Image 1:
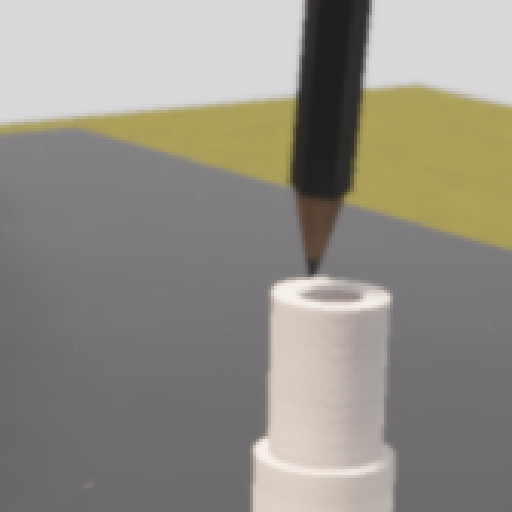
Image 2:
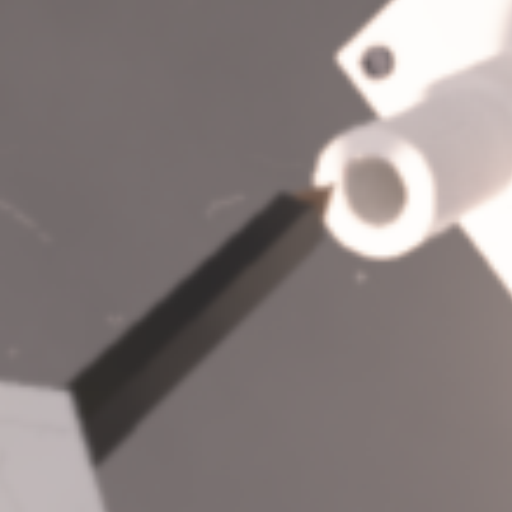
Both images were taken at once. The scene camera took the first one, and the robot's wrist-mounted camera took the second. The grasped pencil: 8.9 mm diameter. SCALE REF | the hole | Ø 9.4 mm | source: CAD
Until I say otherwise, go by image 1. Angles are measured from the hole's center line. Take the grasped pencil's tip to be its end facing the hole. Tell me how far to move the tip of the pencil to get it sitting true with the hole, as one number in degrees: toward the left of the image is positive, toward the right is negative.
-3.3°

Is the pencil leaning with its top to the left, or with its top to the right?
Top to the right

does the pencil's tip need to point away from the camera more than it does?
no

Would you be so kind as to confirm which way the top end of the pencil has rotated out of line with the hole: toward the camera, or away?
Toward

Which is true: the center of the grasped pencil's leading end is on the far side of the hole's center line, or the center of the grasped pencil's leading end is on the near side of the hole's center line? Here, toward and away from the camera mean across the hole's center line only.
Far side

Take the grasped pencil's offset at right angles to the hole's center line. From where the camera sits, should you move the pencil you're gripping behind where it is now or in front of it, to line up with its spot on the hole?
In front
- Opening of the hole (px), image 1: (331, 294)
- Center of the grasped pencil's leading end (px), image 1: (311, 278)
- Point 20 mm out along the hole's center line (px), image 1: (336, 149)
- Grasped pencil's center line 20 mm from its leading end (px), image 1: (324, 143)
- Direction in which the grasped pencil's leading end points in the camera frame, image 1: [-0.12, 0.79, 0.60]
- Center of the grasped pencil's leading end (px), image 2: (333, 184)
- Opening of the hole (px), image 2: (373, 192)
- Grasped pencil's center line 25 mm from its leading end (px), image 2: (251, 262)
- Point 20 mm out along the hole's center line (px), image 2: (282, 237)
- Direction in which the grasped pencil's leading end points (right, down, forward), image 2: [0.53, -0.47, 0.70]
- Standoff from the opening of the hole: 1.1 mm
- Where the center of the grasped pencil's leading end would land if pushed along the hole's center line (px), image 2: (338, 182)
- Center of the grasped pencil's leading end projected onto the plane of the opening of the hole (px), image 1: (311, 285)

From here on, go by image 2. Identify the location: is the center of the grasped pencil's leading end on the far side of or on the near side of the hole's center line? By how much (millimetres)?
Far side, 4.0 mm
